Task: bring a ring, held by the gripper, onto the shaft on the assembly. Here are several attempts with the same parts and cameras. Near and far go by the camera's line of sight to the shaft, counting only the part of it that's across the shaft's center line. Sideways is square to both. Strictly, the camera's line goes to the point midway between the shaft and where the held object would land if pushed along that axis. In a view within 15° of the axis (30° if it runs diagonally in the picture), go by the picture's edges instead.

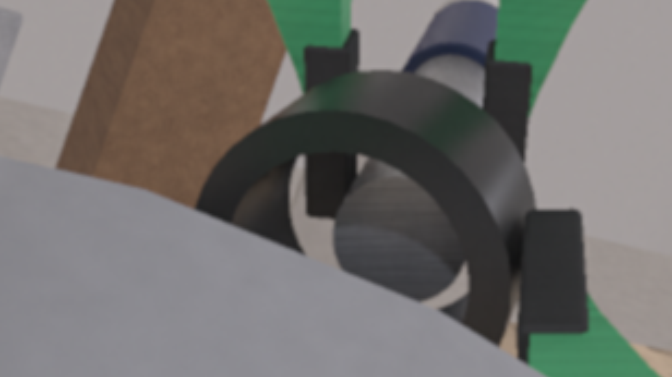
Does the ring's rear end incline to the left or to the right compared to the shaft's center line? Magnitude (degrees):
7.7° left
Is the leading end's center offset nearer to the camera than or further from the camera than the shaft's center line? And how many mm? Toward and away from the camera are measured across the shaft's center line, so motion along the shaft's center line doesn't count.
6 mm nearer
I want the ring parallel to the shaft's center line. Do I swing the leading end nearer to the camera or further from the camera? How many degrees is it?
3.0° further
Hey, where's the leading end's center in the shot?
[392, 211]
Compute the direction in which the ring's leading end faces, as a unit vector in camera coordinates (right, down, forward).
[0.22, -0.20, 0.95]
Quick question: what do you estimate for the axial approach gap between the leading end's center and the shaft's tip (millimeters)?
4

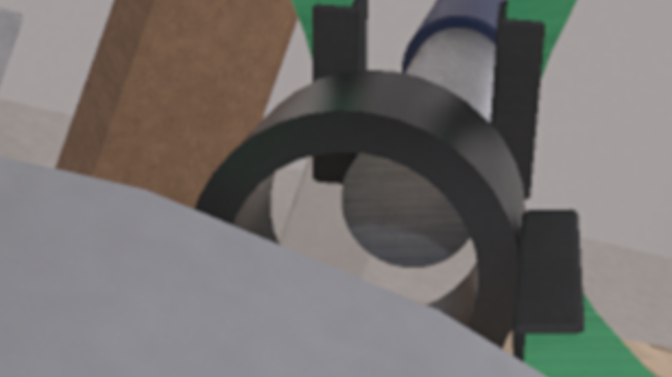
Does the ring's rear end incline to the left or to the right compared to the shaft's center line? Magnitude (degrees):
0.0°
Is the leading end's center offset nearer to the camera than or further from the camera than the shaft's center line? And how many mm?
1 mm further
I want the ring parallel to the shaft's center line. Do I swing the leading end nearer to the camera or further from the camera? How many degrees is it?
0.0°
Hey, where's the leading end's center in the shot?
[378, 211]
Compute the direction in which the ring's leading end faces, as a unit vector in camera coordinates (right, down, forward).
[0.08, -0.20, 0.98]
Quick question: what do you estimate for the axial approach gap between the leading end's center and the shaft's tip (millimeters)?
3

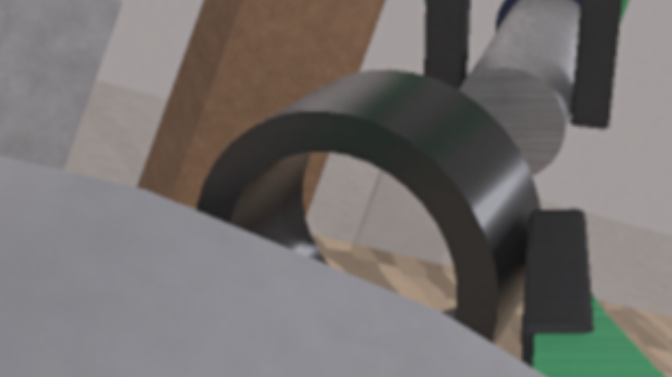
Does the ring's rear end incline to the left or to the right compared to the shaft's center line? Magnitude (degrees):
8.7° left
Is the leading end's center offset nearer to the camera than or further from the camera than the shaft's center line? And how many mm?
6 mm further
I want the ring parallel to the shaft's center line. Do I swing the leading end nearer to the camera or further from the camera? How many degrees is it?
5.2° further
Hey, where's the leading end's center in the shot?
[401, 211]
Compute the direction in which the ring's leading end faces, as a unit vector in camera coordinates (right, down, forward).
[0.33, -0.21, 0.92]
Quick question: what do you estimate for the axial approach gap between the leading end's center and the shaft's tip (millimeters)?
29

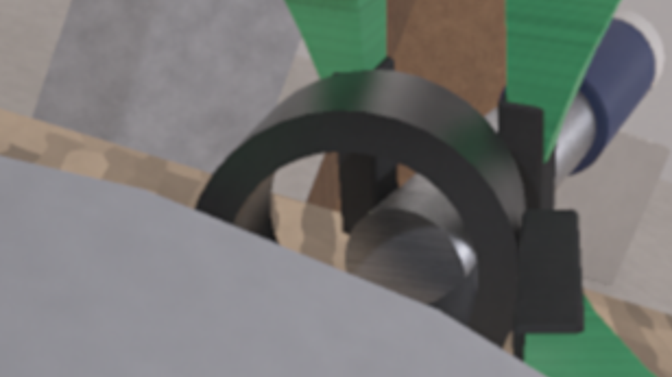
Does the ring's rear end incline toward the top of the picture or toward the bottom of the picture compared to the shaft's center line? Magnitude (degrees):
11.3° down
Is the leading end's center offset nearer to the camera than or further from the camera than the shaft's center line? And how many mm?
7 mm nearer
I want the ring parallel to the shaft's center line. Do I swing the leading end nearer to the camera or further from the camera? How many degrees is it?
12.6° nearer
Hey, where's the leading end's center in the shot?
[378, 211]
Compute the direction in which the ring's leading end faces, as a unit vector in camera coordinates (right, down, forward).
[0.08, -0.20, 0.98]
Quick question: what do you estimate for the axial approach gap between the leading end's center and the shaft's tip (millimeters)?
5

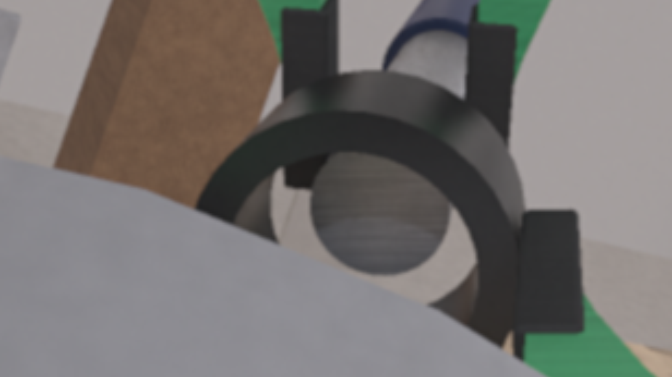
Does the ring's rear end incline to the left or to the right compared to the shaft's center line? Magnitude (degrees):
0.0°
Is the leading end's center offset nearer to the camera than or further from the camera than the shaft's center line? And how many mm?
0 mm
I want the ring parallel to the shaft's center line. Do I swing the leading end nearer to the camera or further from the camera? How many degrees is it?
0.0°
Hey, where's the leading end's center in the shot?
[378, 211]
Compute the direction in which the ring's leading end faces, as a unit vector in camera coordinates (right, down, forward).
[0.08, -0.20, 0.98]
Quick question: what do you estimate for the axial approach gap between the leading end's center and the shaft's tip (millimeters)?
0

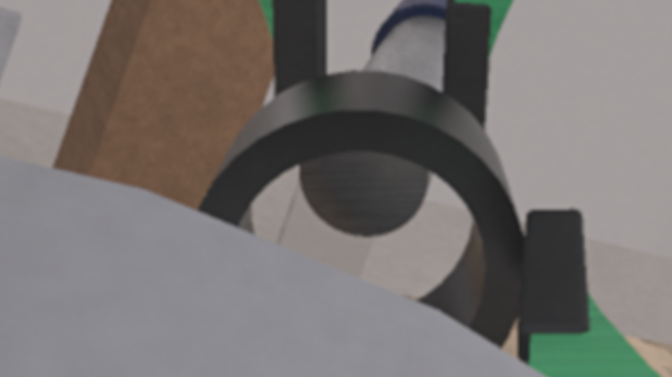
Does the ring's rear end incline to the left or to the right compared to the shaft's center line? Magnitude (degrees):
7.9° right
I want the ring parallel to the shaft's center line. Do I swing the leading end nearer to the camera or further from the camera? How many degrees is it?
4.5° nearer
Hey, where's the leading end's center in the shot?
[363, 211]
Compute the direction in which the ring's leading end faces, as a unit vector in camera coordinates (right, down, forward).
[-0.08, -0.19, 0.98]
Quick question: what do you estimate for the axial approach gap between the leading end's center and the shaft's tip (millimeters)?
10
